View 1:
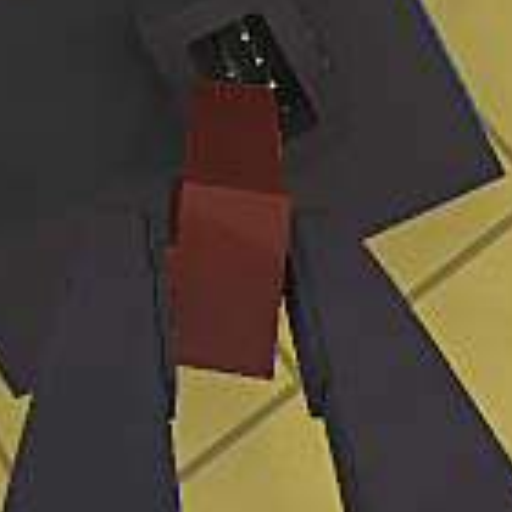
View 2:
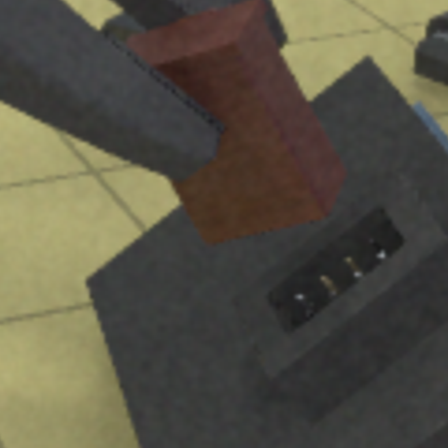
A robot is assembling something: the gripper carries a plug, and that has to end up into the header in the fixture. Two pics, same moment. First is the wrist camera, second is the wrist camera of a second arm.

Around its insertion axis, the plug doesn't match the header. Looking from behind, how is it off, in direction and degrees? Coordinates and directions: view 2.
Clockwise by 32°
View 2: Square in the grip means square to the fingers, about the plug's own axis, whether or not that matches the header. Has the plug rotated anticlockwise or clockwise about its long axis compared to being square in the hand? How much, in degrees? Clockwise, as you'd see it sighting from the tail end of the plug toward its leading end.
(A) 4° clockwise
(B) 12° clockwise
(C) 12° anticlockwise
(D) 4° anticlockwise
A
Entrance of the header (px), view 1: (254, 85)
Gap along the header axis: 9 mm
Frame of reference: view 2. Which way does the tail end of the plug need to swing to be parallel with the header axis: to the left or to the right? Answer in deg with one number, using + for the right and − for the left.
-11
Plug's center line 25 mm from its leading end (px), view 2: (192, 60)
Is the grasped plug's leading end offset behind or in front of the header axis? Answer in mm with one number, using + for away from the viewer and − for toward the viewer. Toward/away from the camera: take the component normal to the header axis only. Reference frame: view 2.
7
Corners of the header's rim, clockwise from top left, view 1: (183, 45), (259, 8), (322, 124), (249, 159)
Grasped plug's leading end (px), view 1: (225, 151)
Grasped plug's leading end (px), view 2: (276, 209)
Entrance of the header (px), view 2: (334, 269)
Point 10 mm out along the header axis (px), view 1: (268, 127)
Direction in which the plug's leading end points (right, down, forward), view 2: [0.48, 0.84, 0.26]
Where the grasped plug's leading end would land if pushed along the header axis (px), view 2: (313, 251)
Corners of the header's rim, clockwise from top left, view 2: (265, 294), (380, 203), (407, 243), (286, 337)
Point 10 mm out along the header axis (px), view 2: (291, 220)
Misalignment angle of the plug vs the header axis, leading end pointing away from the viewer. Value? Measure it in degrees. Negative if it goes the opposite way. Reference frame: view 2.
-4
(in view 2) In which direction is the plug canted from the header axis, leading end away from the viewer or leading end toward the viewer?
Toward
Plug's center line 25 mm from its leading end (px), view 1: (227, 263)
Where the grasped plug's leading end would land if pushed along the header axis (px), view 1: (215, 113)
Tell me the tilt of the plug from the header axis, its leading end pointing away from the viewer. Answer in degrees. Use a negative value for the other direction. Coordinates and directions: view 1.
9
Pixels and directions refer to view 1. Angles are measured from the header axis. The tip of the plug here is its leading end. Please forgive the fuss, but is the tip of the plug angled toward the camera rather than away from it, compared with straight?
No
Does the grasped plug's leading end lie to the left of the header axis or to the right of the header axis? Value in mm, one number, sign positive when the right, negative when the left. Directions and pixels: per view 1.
-6
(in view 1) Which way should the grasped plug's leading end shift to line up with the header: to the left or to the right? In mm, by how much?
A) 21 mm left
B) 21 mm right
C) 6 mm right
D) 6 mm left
C
